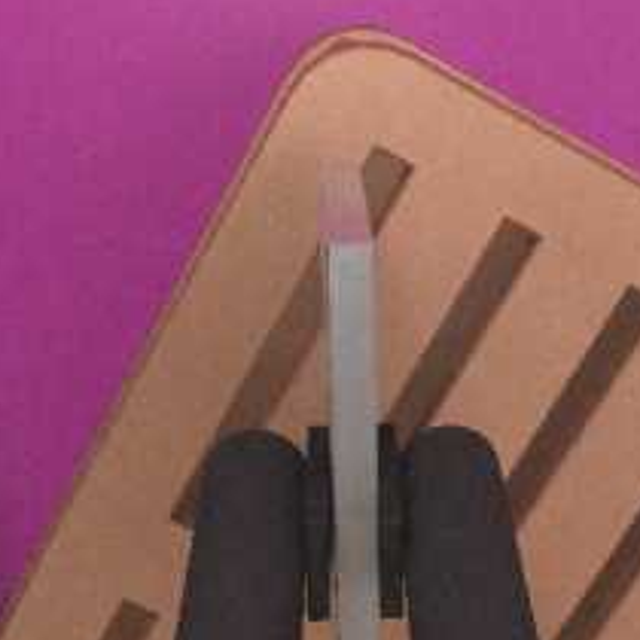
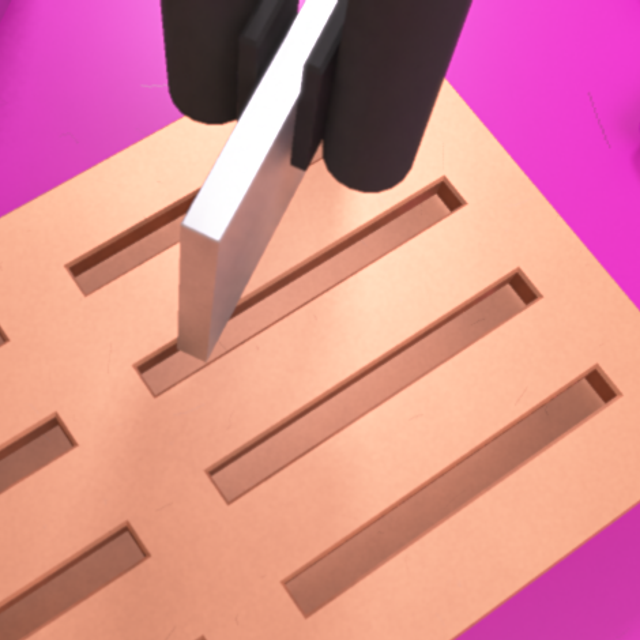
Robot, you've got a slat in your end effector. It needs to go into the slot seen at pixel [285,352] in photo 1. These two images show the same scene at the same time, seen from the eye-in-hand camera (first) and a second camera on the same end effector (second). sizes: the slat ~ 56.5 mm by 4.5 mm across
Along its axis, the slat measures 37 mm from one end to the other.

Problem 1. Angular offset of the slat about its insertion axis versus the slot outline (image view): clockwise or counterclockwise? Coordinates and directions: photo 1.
counterclockwise
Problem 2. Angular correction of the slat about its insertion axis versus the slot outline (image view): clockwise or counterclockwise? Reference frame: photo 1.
clockwise
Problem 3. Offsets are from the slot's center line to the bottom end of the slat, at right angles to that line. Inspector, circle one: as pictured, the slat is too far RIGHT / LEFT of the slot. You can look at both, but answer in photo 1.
Right
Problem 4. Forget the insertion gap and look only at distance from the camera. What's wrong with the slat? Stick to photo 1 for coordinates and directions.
Too far from the camera.
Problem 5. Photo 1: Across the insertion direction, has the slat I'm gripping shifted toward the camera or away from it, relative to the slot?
It has shifted away from the camera.
